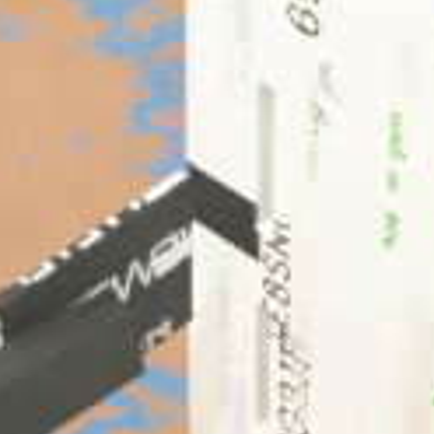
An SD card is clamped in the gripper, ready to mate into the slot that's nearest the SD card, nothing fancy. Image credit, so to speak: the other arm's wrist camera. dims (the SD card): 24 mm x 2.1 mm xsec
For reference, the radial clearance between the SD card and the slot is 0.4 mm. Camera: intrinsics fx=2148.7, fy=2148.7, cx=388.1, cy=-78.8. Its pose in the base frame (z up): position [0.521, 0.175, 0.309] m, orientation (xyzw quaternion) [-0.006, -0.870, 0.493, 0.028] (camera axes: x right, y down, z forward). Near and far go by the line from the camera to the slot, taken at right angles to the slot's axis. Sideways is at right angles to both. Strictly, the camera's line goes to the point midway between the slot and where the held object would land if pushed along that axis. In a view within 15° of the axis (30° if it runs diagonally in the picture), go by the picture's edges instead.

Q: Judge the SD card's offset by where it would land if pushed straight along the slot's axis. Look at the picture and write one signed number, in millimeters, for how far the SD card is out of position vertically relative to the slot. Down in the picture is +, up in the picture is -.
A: +4.3 mm
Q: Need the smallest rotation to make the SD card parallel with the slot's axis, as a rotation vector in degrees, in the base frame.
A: [1, -1, -3]
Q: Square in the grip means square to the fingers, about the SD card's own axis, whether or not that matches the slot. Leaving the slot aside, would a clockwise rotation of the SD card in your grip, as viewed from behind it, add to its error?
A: Yes
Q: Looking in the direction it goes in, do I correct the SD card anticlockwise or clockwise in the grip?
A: anticlockwise
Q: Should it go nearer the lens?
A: No
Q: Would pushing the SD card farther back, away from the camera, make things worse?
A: No
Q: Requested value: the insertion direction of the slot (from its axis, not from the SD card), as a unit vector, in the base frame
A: [-0.70, -0.72, 0.00]
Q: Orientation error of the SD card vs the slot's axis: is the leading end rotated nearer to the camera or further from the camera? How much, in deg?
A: 1 degree further
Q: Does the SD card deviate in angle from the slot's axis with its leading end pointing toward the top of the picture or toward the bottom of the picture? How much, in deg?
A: 3 degrees up
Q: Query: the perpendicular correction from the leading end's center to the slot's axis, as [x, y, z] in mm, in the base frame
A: [3.4, -3.3, 1.2]
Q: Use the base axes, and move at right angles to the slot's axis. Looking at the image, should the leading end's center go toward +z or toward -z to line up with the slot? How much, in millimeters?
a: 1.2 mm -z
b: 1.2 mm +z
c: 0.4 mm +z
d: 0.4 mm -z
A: b
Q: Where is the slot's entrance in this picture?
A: (264, 160)
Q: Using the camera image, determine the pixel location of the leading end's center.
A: (187, 246)
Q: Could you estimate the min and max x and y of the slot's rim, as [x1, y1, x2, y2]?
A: [256, 81, 273, 235]
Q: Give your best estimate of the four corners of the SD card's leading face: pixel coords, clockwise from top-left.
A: (180, 170), (192, 177), (194, 318), (183, 311)
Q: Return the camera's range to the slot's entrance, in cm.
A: 29.7 cm
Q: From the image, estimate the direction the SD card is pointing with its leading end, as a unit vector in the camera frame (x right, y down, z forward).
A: [0.63, -0.40, 0.67]
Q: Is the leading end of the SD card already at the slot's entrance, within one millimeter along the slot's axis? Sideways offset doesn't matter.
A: no
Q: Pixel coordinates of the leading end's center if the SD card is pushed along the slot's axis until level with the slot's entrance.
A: (289, 182)
